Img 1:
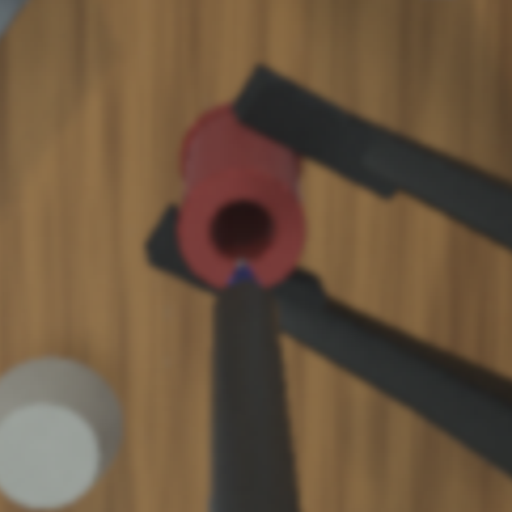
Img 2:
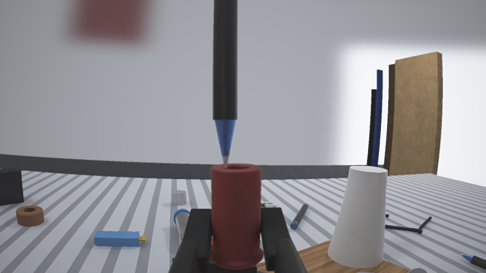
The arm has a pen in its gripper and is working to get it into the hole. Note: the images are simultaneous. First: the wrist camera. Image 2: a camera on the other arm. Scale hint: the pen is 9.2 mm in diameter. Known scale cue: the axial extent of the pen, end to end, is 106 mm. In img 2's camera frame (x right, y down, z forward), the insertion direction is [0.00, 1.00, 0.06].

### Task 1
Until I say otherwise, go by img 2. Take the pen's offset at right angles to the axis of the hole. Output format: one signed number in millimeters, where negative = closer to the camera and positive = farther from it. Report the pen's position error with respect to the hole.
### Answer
-2
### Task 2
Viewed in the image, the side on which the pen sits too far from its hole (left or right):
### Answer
Left
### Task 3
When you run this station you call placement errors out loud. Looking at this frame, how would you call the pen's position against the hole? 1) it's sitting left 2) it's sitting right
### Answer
1
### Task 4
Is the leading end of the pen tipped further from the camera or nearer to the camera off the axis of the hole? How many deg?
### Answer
Further, 1 deg
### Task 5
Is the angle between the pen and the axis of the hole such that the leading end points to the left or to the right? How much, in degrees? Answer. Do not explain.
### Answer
0 deg
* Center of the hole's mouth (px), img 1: [242, 231]
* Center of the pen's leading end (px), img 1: [242, 261]
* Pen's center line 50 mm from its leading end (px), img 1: [250, 435]
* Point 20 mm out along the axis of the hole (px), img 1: [243, 283]
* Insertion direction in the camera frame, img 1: [0.00, -0.15, 0.99]
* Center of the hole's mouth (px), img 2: [236, 167]
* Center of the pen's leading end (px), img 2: [225, 167]
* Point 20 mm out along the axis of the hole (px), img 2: [236, 114]
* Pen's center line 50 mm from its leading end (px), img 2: [225, 35]
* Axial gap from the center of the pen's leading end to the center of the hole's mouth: 0 mm
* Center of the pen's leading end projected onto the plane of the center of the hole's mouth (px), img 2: [225, 168]
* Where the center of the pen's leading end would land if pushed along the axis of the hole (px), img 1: [242, 261]
